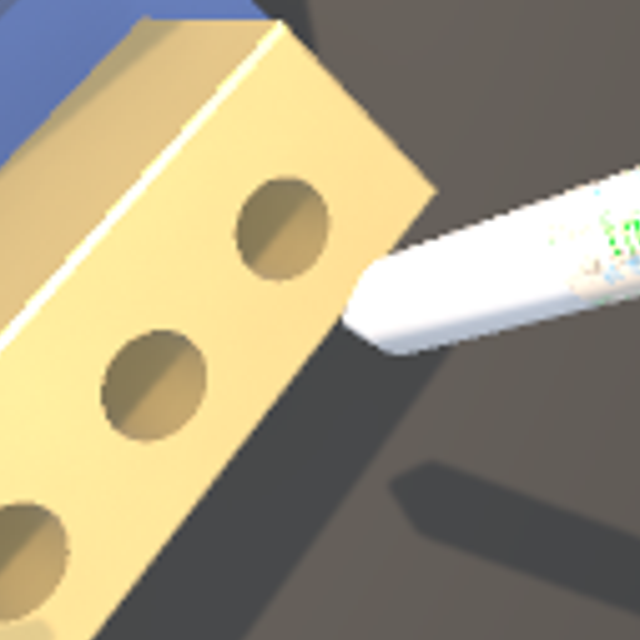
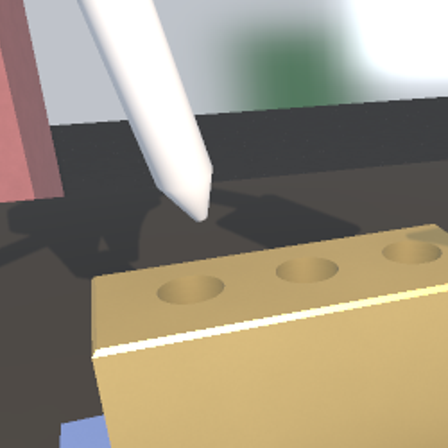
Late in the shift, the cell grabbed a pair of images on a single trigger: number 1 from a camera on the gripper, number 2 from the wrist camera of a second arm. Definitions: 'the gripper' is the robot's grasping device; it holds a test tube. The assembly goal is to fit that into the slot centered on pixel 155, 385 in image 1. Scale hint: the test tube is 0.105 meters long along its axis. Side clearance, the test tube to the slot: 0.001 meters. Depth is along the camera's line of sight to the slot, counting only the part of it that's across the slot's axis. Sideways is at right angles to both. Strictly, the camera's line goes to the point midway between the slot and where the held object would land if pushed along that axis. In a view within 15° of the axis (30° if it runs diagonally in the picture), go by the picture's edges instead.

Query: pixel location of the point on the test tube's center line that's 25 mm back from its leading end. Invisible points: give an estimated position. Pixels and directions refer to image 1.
[456, 287]
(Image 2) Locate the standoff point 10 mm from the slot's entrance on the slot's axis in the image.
[304, 229]
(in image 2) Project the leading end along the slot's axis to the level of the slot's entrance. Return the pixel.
[206, 267]
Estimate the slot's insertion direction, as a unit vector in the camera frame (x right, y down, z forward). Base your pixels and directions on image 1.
[-0.62, 0.00, 0.79]
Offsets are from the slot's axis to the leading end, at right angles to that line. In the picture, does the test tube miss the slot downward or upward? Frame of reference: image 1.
It misses upward in the picture.
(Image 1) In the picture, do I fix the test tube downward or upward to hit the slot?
Fix it downward in the picture.
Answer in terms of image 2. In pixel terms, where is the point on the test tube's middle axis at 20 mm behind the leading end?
[170, 141]
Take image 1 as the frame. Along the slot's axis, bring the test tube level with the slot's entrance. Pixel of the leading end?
[307, 303]
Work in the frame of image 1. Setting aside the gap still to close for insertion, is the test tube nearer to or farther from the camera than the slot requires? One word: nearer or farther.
farther
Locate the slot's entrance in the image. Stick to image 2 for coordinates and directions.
[307, 269]
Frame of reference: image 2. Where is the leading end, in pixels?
[200, 217]
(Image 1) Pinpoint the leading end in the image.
[353, 318]
